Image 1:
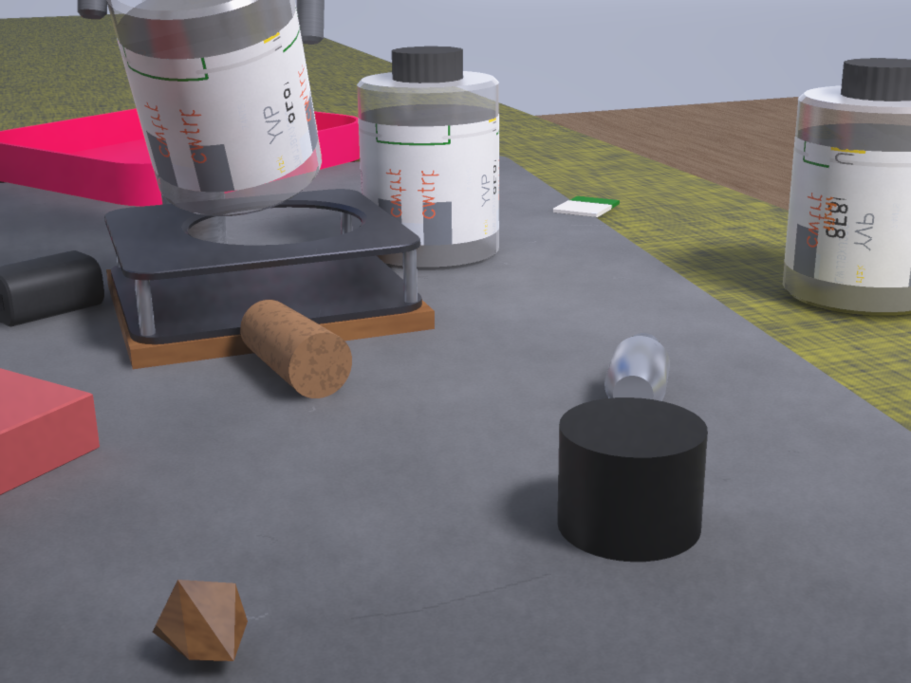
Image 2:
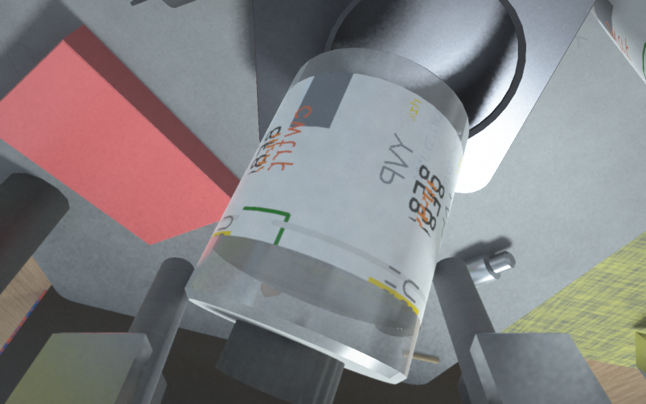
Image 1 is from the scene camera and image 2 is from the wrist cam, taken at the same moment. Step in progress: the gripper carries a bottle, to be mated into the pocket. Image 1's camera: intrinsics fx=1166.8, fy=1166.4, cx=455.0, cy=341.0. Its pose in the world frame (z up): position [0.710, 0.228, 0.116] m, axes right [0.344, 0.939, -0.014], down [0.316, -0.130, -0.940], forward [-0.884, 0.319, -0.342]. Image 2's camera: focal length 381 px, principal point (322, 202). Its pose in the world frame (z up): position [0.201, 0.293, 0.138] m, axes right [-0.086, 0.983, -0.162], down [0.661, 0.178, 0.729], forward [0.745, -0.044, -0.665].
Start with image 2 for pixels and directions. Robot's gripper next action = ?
Swing the bottle's rear end 13° to the right and 16° toward the viewer, pivoting on its leading end. Shift the bottle 13.5 mm to the right and 3.3 mm toward the viewer. Then slide it straight in.
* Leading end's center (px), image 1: (241, 173)
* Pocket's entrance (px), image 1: (275, 220)
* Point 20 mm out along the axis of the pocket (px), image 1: (271, 169)
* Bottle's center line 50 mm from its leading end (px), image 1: (213, 49)
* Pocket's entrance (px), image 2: (417, 77)
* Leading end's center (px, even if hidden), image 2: (376, 117)
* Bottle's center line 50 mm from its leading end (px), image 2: (326, 248)
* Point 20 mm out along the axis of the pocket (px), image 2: (418, 107)
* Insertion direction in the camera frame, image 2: [0.16, -0.73, 0.67]
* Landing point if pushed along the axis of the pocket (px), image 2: (380, 85)
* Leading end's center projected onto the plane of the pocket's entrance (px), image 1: (245, 227)
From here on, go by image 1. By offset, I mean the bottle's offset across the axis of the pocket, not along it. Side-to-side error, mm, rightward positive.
-11.5 mm
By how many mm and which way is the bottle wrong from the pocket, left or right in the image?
11.5 mm left
